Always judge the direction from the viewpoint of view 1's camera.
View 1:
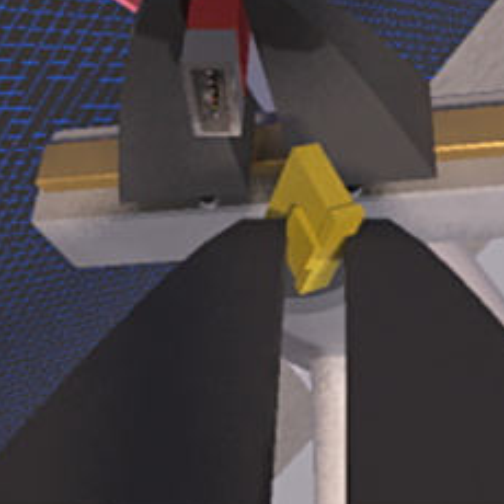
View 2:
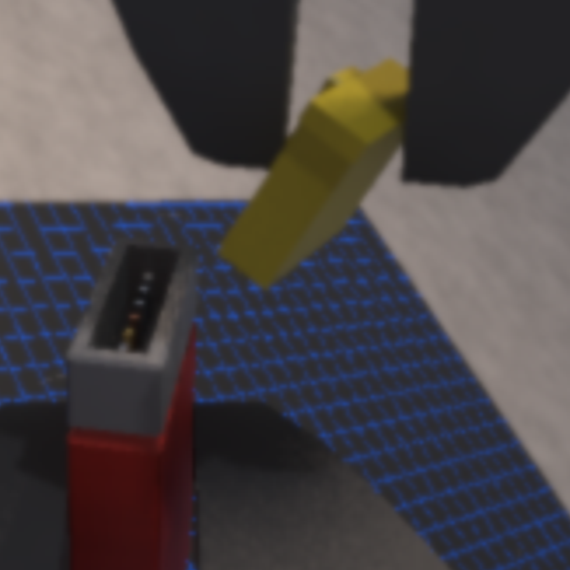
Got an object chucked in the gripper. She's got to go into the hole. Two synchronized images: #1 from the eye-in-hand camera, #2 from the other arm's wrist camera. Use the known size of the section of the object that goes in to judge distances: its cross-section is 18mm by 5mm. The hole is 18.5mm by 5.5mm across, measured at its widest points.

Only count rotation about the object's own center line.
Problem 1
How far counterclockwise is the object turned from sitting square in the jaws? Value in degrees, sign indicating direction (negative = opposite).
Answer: -20
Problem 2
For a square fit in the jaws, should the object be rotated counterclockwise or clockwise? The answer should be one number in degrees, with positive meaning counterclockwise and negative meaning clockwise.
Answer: 20
